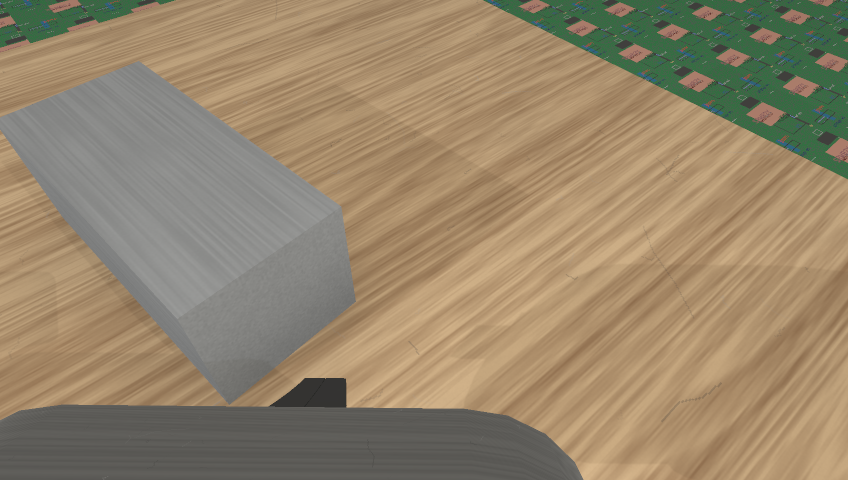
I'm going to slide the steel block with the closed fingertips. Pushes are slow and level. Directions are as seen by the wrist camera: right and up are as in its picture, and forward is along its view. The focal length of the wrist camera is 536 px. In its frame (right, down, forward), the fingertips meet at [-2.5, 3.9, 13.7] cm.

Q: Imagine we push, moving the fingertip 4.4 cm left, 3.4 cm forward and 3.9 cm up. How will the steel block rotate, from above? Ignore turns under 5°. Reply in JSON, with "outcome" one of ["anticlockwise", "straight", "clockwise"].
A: {"outcome": "straight"}
